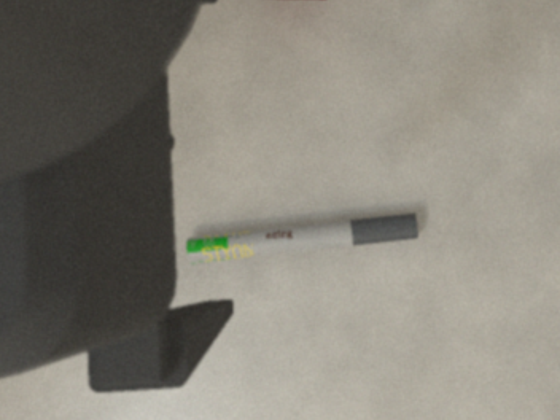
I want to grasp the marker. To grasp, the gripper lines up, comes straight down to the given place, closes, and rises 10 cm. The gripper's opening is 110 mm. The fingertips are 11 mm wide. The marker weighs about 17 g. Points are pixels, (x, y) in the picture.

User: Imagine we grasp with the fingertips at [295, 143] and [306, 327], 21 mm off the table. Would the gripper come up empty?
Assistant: Yes.
